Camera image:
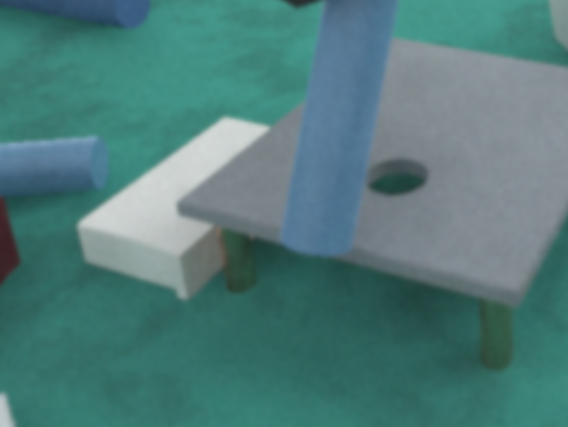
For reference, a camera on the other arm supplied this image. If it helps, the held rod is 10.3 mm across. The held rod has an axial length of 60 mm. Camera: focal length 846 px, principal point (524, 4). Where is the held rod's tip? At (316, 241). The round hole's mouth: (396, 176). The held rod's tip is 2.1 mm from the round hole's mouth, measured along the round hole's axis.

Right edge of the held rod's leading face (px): (352, 245)
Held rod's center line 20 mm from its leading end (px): (342, 105)
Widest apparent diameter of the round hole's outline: 65 px
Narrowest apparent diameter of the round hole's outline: 36 px
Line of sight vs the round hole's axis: 56°
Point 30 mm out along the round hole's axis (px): (386, 9)
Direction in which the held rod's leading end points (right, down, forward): [-0.19, 0.98, 0.05]
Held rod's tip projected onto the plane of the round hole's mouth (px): (317, 253)
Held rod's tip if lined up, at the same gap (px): (395, 165)
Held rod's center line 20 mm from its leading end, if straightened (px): (303, 119)
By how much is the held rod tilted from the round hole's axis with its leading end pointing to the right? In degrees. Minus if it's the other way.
-15
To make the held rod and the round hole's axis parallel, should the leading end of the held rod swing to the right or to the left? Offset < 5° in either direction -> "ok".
Right
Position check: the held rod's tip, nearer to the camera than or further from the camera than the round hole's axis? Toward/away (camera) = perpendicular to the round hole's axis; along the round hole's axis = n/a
Nearer
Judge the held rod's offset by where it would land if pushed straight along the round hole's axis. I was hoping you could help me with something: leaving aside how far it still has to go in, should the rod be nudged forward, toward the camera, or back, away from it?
back
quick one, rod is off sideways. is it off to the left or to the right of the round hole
to the left
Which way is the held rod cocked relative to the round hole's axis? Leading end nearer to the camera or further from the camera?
Nearer
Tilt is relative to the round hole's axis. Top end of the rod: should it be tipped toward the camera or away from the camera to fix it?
toward
